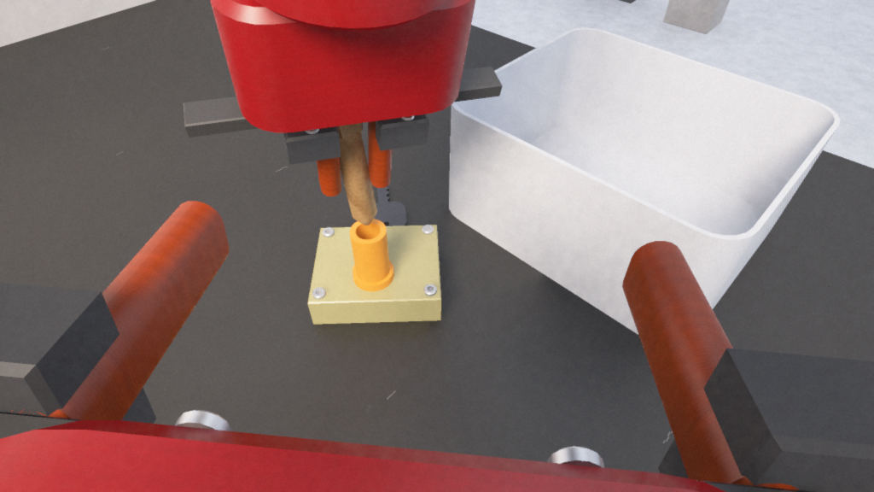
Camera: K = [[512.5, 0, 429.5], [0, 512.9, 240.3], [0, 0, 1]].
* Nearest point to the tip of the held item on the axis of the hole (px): (366, 222)
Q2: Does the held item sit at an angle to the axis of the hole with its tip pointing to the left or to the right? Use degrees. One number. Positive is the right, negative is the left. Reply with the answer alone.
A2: 4
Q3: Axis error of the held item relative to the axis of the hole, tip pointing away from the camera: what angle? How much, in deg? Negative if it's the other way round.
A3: 3
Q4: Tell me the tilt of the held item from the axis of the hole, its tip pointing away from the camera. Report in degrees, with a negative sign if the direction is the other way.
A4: 3
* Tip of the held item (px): (366, 222)
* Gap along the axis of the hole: 5.5 mm
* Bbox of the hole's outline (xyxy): [355, 222, 380, 239]
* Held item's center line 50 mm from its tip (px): (347, 140)
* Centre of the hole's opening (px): (367, 230)
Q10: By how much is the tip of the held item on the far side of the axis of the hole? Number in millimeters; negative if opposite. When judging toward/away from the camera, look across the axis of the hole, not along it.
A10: 0.1
